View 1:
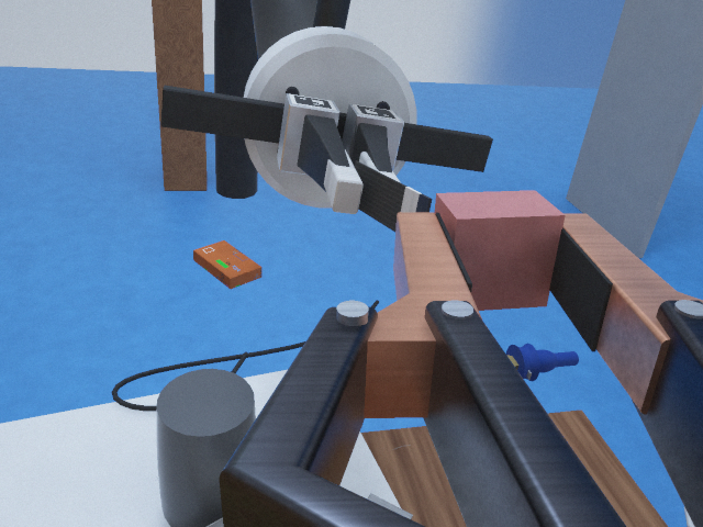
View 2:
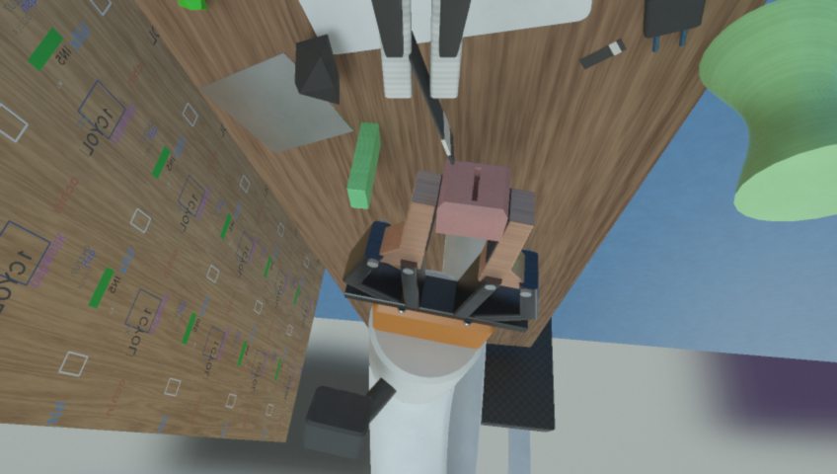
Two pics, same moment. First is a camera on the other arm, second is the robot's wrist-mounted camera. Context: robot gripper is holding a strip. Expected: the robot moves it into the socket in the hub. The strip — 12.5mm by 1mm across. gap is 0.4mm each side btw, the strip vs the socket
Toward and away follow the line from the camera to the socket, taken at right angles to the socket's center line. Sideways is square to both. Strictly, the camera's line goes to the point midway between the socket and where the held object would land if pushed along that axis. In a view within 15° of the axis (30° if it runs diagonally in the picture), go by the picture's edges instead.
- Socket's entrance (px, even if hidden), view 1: (477, 232)
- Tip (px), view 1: (425, 223)
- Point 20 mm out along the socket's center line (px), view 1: (451, 200)
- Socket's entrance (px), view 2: (476, 183)
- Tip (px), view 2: (452, 150)
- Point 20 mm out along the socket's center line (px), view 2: (484, 139)
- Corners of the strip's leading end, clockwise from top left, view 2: (450, 136), (453, 136), (454, 164), (451, 165)
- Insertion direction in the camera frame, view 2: [0.00, 0.52, 0.85]
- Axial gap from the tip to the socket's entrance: 11.6 mm
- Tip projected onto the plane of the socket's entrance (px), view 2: (450, 174)
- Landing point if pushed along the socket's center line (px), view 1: (439, 243)

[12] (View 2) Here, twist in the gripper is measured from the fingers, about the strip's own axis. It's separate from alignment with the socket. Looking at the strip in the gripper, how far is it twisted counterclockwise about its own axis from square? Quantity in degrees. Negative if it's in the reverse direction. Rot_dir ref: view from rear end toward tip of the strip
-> -0.9

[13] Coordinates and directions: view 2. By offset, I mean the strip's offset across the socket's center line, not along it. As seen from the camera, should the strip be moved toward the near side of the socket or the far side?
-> near

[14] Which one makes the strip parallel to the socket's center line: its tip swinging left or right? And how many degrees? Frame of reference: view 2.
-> Left, 20.3 deg

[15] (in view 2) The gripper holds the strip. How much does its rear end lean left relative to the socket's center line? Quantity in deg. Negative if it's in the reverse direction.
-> 20.3

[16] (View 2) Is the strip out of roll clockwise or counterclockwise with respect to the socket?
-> Counterclockwise

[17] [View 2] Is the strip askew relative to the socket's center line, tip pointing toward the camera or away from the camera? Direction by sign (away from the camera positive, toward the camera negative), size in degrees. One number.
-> -1.8

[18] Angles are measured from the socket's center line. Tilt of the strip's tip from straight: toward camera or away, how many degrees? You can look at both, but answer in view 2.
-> Toward, 1.8°

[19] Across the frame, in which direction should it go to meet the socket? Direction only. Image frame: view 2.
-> right

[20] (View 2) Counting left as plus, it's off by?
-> 8.8 mm

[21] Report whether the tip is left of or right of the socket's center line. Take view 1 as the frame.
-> Left
